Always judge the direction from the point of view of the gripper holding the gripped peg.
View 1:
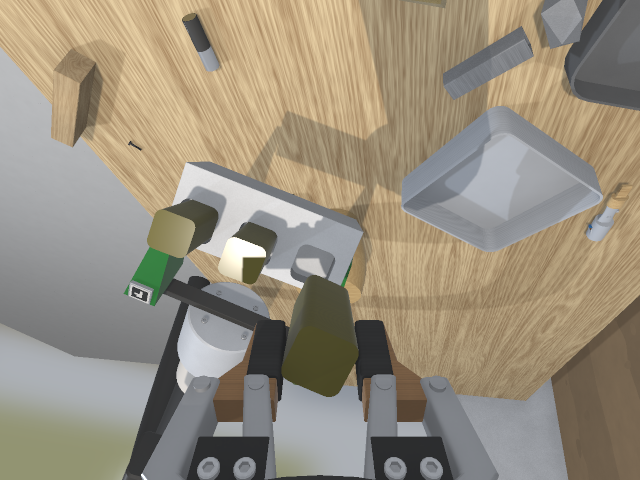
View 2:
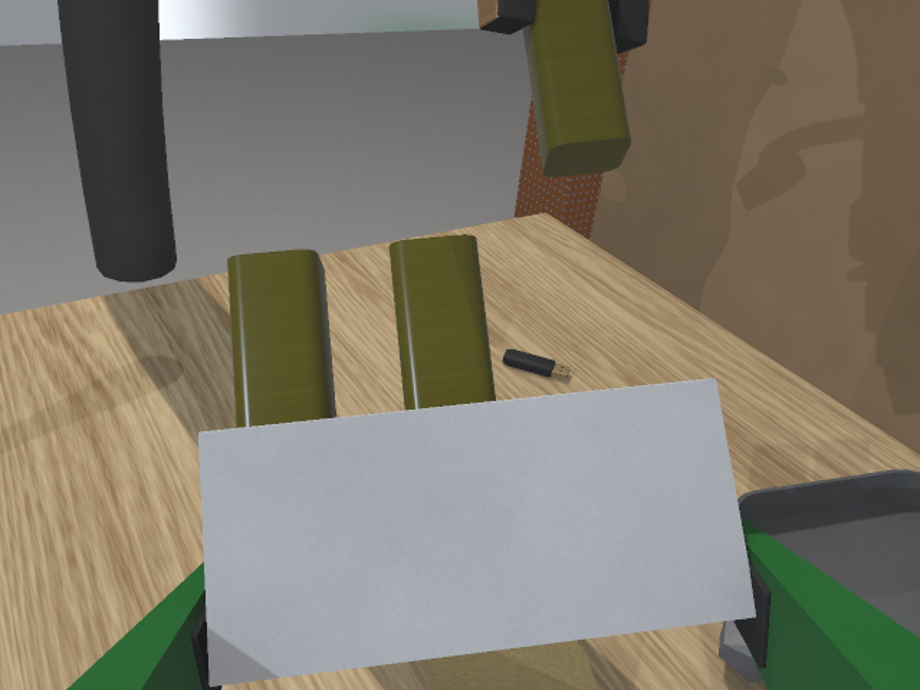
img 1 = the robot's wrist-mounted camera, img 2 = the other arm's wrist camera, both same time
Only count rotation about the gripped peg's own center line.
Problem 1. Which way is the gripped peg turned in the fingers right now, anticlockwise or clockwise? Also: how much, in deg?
Clockwise, 25 degrees
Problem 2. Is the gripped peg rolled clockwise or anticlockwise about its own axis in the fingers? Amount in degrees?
Clockwise, 25 degrees
